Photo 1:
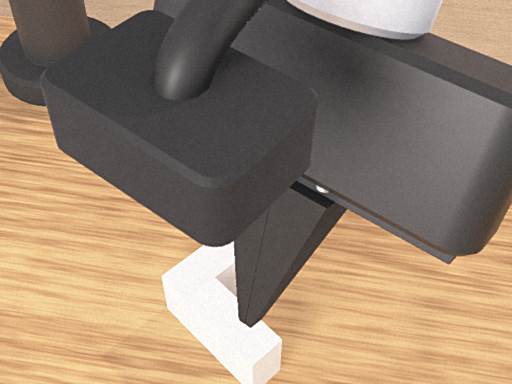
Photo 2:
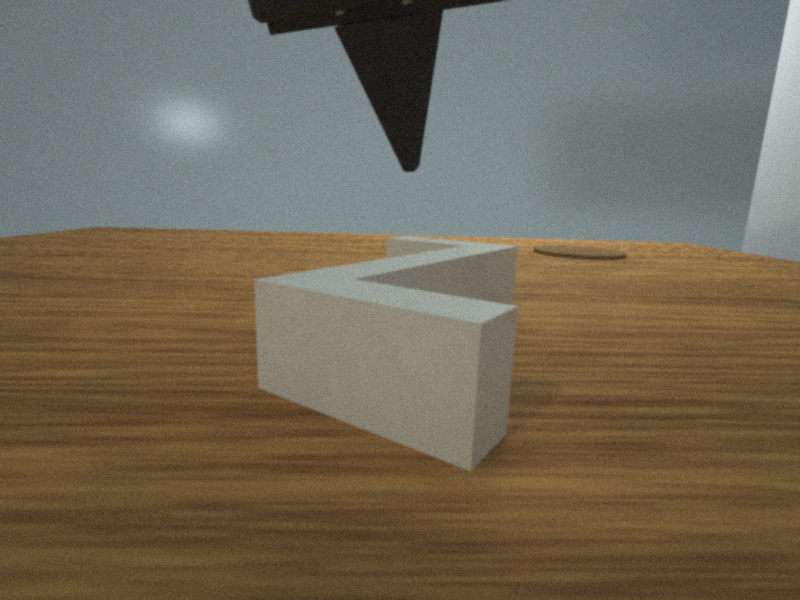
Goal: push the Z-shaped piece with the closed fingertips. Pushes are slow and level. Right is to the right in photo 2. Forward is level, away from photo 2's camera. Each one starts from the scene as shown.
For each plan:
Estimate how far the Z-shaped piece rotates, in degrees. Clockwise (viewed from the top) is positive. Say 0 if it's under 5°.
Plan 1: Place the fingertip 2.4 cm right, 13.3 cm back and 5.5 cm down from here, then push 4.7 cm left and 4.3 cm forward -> 24
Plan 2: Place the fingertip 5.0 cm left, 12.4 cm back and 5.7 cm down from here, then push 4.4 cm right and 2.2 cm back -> -21
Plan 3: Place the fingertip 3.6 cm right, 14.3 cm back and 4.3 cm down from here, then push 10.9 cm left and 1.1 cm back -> 32
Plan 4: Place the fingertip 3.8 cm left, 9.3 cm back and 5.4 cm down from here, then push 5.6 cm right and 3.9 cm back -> -31
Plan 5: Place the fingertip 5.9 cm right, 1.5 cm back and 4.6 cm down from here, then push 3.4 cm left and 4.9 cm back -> 0
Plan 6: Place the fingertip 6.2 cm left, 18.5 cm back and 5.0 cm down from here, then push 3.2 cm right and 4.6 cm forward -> 0
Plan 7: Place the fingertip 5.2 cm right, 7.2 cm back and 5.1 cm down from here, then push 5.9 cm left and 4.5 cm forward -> -35
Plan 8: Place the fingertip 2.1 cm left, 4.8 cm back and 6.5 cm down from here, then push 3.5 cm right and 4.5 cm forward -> 9
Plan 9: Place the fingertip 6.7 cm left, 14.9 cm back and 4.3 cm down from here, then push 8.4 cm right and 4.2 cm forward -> -25
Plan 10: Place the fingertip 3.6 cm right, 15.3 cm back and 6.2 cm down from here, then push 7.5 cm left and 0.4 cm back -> 35
